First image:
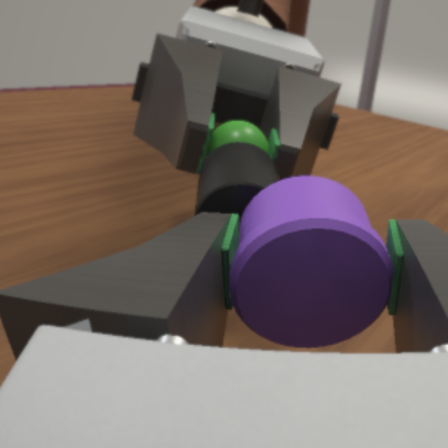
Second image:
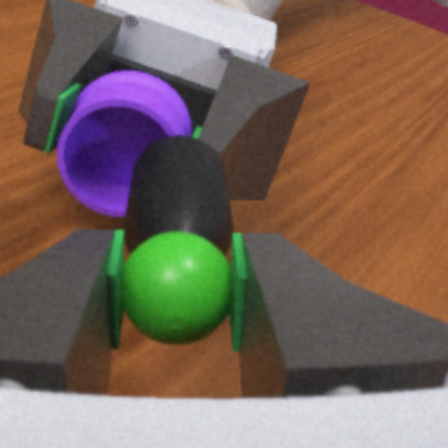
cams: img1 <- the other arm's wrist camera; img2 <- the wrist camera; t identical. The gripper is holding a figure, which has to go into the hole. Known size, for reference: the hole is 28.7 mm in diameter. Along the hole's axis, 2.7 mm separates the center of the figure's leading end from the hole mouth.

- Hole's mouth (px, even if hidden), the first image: (304, 234)
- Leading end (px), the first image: (240, 224)
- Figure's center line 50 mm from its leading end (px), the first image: (237, 150)
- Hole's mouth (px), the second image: (119, 160)
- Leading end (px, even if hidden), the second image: (179, 178)
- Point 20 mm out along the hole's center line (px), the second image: (106, 193)
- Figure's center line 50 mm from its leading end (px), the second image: (176, 293)
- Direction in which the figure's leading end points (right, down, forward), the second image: [0.00, -0.31, 0.95]
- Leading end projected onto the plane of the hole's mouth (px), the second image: (179, 173)
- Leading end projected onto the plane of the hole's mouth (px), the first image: (240, 230)

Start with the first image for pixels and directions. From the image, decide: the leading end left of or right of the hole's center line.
Left

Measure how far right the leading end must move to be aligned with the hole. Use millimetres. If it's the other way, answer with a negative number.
16

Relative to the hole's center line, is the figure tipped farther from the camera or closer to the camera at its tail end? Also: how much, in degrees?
Farther, 0.6°

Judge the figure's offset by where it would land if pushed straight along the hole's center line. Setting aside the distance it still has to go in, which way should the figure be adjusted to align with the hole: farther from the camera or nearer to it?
Farther

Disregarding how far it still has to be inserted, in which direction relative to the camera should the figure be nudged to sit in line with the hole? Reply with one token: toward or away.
away

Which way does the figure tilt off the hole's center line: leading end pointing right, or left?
Right
